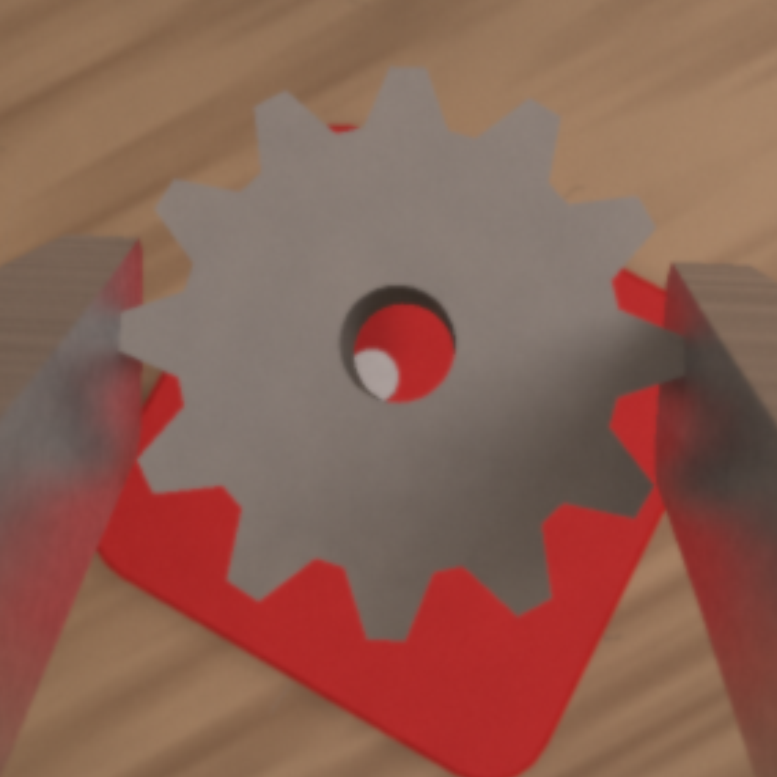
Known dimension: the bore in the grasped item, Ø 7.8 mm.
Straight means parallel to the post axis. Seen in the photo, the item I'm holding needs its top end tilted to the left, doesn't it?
No

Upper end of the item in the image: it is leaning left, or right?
left

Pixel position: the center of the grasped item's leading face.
(404, 354)

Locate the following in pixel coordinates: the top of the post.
(371, 376)

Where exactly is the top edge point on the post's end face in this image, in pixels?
(371, 349)

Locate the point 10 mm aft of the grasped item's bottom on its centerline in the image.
(400, 348)

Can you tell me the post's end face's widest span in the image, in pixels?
53

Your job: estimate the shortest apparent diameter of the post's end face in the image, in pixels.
52

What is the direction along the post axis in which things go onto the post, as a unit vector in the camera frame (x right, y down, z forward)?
[0.04, 0.19, 0.98]

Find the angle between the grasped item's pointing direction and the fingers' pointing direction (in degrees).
21.4

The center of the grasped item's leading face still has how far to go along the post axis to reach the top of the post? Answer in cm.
Can't tell exactly from nearly end-on: about 6.80 to 9.00 cm. A side view would help.

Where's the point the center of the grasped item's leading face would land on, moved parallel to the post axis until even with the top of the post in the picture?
(401, 378)
